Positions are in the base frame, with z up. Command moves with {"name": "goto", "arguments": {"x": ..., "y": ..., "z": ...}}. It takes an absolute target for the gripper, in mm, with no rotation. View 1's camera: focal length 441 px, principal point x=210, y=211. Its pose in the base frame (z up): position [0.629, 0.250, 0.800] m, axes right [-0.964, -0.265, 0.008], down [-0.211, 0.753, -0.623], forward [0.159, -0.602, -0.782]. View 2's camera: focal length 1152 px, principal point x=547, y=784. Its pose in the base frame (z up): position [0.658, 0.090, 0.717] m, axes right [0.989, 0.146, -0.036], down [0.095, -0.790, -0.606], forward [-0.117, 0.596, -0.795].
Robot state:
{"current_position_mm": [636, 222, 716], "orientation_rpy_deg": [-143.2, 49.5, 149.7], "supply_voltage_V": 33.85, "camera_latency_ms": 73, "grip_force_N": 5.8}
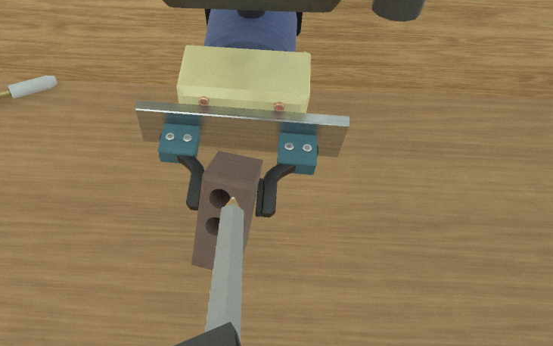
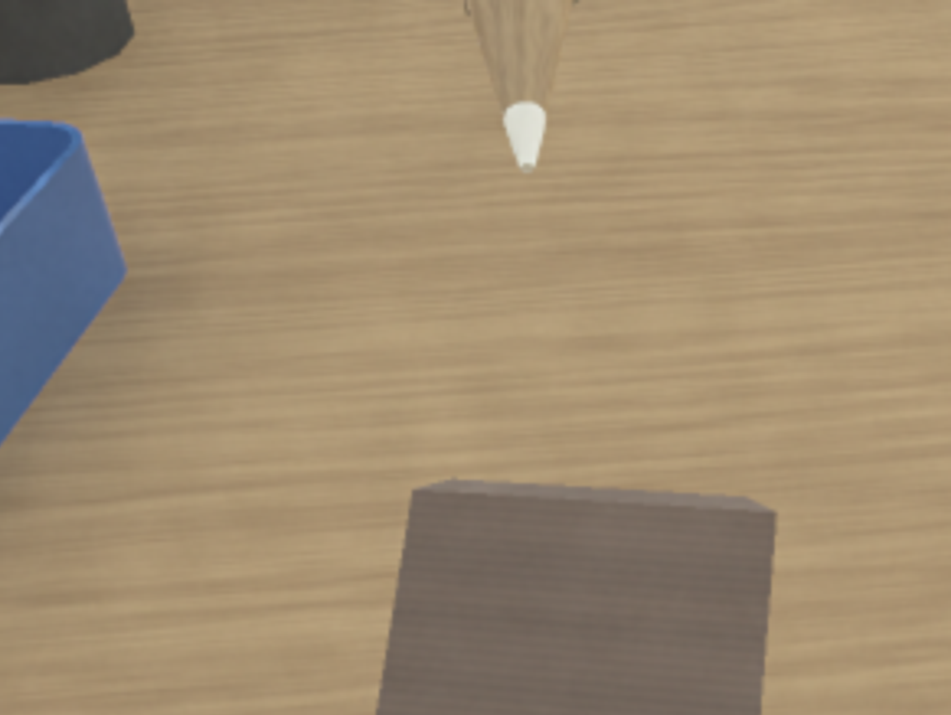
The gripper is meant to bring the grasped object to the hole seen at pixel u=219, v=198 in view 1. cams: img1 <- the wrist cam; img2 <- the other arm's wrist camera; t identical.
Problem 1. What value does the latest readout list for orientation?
[-143.2, 49.5, 149.7]
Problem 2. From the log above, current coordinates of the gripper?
[636, 222, 716]
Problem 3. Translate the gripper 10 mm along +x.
{"name": "goto", "arguments": {"x": 646, "y": 222, "z": 716}}
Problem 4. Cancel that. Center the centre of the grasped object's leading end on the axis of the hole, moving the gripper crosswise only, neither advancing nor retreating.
{"name": "goto", "arguments": {"x": 643, "y": 226, "z": 707}}
